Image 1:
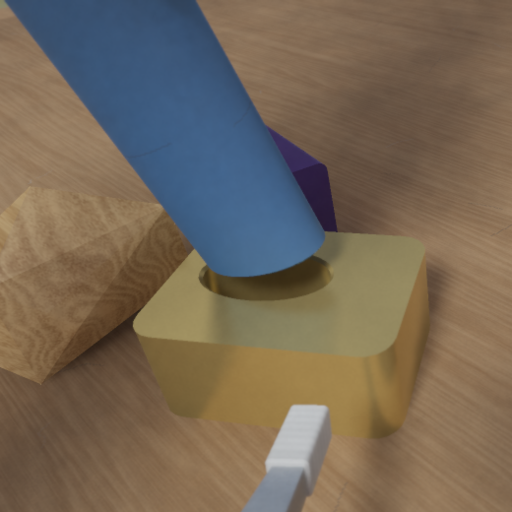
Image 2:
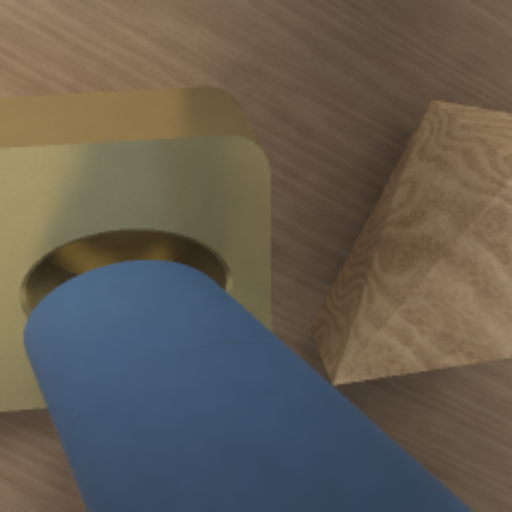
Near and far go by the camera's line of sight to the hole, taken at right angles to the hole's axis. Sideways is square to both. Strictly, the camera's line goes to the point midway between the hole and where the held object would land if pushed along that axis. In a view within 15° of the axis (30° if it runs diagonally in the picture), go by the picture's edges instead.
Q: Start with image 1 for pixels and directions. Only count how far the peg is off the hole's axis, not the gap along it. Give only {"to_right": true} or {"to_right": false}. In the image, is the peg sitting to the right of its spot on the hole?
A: {"to_right": true}
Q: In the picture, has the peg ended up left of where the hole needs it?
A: No
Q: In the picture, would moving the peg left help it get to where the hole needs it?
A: Yes
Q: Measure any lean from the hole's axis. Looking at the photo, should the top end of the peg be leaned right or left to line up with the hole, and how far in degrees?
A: Right, 16°
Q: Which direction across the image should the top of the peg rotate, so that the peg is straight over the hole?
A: Right
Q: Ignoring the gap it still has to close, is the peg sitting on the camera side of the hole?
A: No
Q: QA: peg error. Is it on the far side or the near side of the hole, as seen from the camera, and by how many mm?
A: Far side, 2 mm
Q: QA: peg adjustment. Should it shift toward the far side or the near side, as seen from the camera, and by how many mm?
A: Near side, 2 mm
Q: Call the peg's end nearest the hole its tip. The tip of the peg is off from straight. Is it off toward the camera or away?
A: away
